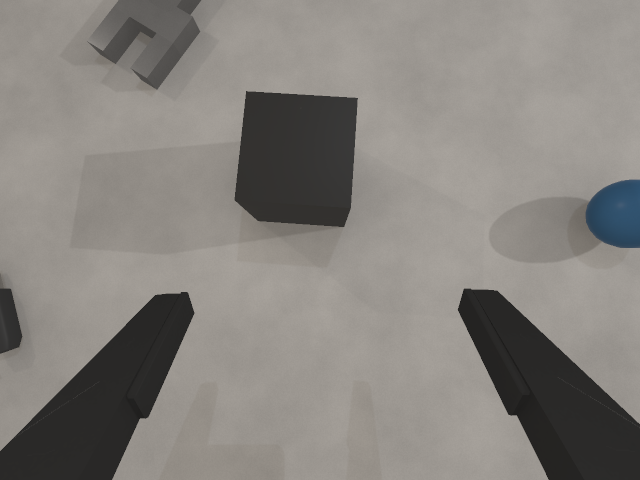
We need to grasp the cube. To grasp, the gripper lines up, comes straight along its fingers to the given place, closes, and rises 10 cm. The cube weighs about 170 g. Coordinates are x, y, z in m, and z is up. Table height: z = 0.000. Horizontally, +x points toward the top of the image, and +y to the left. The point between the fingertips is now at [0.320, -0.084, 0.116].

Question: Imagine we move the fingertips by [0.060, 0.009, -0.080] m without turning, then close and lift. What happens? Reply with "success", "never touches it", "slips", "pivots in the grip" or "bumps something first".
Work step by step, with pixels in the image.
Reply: Open fingertips: [238, 186] and [381, 183]
Their height above the table: 0.036 m
Way in: clear.
The fingers overlap it by 0.028 m from their tips.
Width at the pads: 0.057 m
Once gripped, the pads press on it head-on.
Weight: about 170 g
Center of mass: [301, 167]
The pads can hold that.
Answer: success
